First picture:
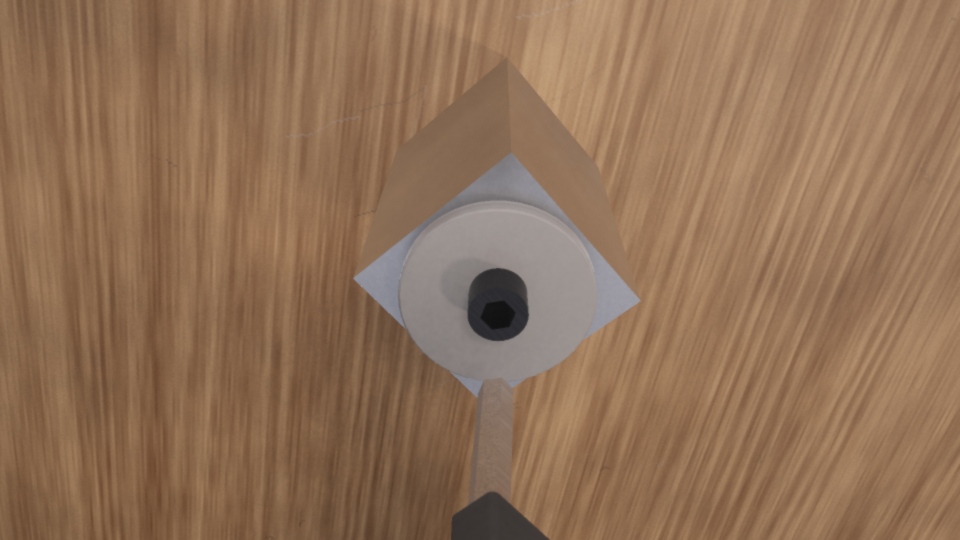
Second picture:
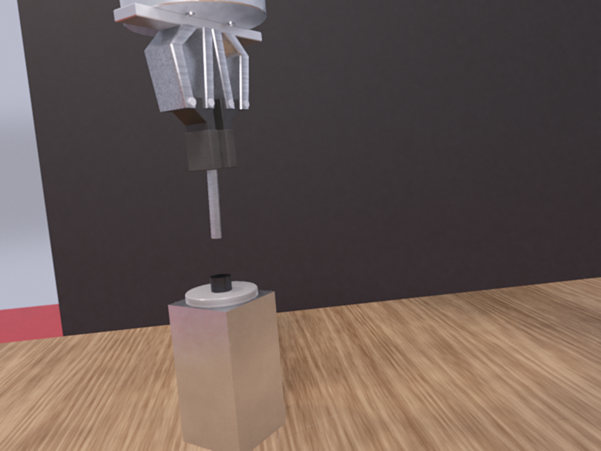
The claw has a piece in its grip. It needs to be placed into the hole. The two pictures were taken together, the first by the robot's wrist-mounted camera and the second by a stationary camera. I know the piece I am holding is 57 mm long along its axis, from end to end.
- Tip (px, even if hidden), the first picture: (495, 390)
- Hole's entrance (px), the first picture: (498, 315)
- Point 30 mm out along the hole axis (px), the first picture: (498, 400)
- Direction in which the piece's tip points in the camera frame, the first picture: [0.05, -0.47, 0.88]
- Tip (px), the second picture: (216, 238)
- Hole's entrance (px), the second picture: (220, 275)
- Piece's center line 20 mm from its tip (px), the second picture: (214, 205)
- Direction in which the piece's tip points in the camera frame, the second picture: [0.05, 0.99, 0.10]
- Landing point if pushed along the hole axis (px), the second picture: (220, 275)
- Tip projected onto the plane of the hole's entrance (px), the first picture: (496, 325)
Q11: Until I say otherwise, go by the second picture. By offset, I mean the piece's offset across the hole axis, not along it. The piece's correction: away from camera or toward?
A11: Toward the camera.
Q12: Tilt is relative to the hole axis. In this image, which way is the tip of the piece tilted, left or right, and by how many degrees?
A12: Left, 2 degrees
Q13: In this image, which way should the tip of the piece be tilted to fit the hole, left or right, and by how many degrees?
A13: Right, 2 degrees
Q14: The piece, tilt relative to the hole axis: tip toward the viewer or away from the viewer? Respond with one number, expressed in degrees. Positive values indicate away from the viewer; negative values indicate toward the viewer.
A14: -1
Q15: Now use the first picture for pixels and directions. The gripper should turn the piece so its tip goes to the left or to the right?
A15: So the tip goes to the left.
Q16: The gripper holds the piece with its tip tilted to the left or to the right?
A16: The tip is tilted to the right.
